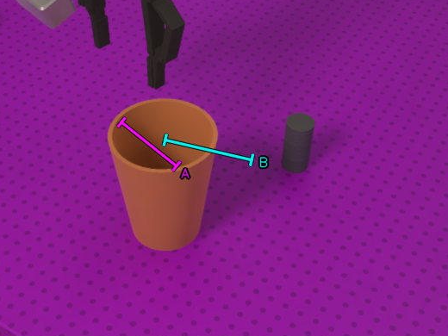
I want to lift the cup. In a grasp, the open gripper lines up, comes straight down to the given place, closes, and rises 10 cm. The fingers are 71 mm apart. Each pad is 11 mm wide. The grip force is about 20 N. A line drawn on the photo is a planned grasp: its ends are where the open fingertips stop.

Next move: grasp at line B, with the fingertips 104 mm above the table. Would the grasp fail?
No.
